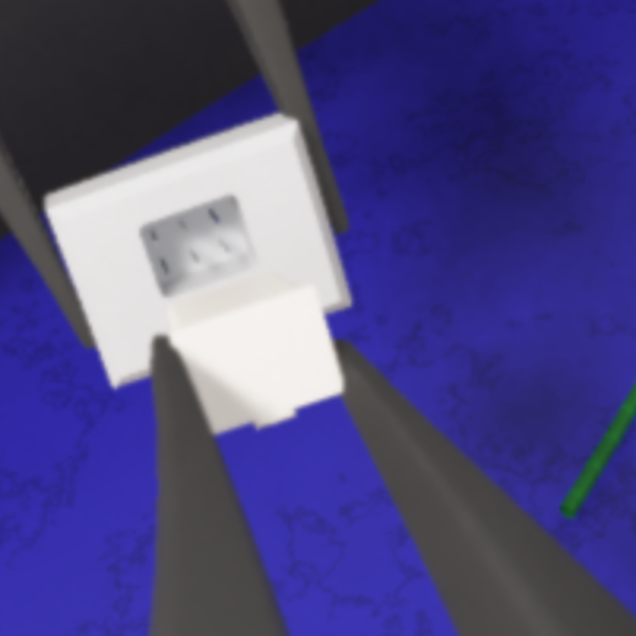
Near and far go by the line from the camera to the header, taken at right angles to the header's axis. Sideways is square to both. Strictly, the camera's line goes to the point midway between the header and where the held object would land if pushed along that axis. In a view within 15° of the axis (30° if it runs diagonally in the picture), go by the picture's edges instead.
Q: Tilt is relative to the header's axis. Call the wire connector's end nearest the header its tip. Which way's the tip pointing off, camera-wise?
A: Away from the camera.
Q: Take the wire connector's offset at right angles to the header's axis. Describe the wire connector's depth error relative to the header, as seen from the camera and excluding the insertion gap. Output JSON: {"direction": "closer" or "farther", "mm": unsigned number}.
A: {"direction": "farther", "mm": 7}
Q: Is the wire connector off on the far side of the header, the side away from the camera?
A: Yes
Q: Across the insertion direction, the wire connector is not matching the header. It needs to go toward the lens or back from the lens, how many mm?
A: Toward the lens, 7 mm.
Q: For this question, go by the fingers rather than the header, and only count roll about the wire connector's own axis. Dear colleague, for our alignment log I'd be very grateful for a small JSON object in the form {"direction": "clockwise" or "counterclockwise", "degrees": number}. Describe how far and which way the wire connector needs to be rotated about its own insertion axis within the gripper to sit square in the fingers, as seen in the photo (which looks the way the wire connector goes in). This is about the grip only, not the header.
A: {"direction": "clockwise", "degrees": 21}
